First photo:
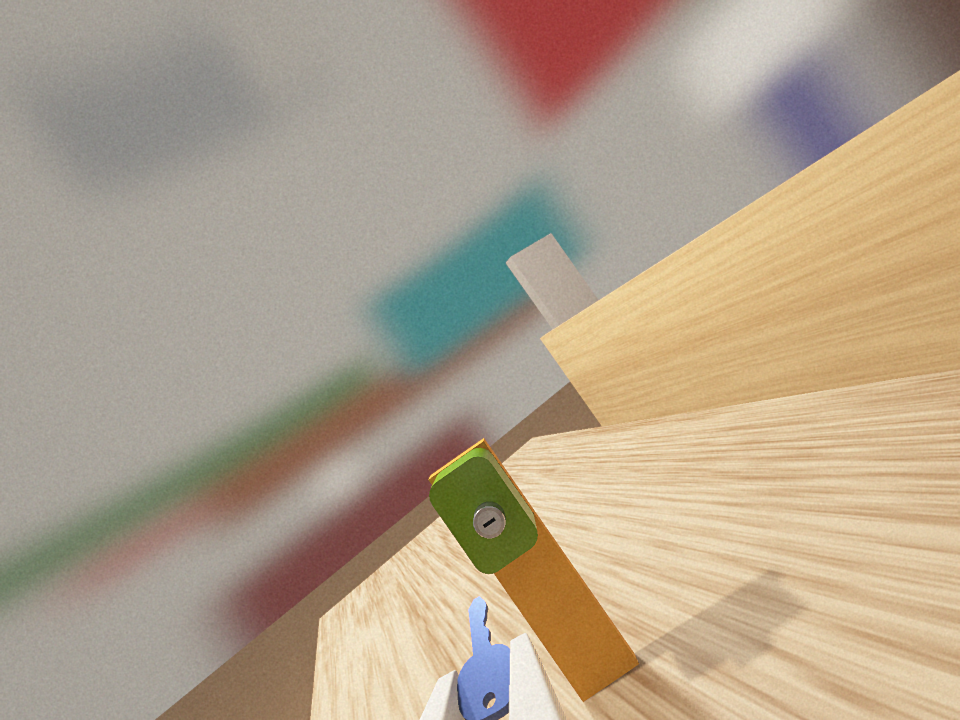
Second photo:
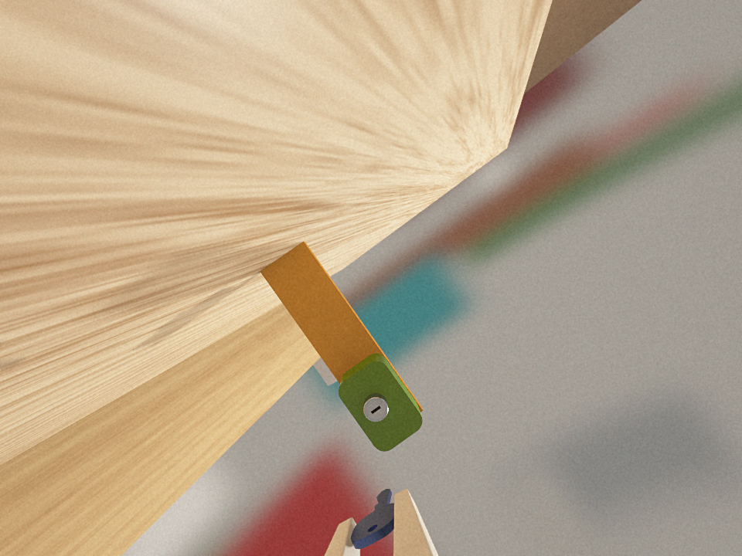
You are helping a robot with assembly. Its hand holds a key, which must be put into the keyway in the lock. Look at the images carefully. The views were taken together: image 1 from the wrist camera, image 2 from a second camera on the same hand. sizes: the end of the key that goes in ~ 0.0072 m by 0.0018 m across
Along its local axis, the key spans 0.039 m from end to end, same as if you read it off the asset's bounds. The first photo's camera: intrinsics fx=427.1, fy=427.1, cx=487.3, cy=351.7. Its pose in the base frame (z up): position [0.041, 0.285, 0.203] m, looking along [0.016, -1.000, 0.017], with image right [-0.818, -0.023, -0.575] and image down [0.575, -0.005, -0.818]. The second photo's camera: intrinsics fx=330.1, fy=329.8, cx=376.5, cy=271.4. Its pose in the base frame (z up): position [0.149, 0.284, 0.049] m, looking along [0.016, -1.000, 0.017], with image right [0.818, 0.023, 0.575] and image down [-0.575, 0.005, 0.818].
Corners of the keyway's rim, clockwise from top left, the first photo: (482, 524), (493, 517), (496, 520), (484, 528)
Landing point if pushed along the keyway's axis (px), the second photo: (379, 415)
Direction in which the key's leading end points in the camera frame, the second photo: [0.13, 0.24, 0.96]
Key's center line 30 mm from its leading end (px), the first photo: (488, 682)
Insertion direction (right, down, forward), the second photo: [-0.02, 0.00, 1.00]
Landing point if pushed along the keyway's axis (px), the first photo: (484, 515)
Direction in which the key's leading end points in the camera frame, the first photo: [-0.13, -0.24, 0.96]
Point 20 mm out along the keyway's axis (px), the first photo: (488, 538)

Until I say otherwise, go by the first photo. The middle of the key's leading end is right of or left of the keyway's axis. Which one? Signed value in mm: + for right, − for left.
-2.8

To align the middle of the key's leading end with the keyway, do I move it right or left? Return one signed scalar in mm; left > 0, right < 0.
-2.8
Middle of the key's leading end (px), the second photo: (384, 492)
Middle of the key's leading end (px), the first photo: (477, 599)
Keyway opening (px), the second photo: (375, 409)
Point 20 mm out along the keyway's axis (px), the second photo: (376, 423)
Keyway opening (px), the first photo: (489, 522)

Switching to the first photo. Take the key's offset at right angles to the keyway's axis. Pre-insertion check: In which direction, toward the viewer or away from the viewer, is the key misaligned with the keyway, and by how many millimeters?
Toward the viewer, 3.9 mm

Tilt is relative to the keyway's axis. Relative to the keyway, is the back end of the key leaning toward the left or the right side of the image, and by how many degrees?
Toward the right side, 9 degrees

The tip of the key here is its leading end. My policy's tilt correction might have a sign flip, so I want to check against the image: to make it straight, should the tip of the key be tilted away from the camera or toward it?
The tip should be tilted away from the camera.

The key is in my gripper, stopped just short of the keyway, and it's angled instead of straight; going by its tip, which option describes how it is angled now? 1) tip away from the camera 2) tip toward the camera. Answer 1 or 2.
2

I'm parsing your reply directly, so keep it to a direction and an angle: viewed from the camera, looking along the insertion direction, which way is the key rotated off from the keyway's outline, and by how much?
clockwise 7°

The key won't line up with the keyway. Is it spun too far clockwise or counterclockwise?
It's spun 7° too far clockwise.
